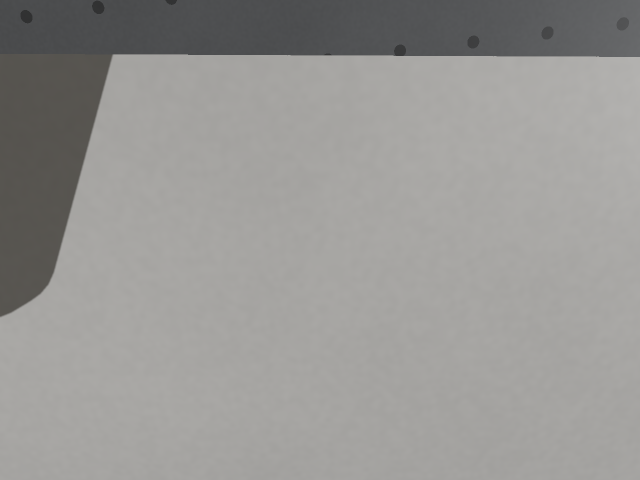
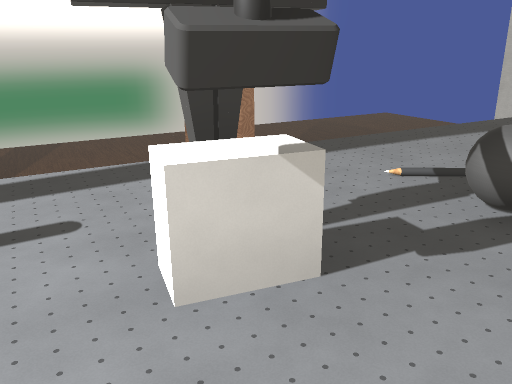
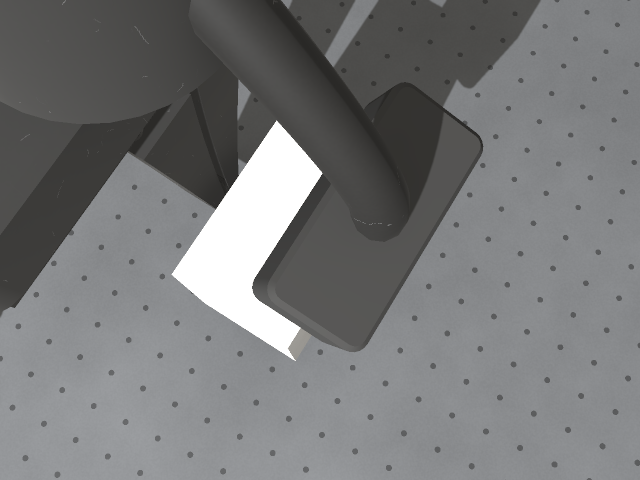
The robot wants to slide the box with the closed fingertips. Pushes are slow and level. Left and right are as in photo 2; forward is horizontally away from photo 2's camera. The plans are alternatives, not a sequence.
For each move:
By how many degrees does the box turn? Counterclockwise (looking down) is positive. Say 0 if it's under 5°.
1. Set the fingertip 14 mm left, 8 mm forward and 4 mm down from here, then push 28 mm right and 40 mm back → 0
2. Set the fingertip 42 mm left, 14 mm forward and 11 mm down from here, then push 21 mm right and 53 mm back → 23
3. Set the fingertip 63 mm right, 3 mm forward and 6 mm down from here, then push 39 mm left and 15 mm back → 10
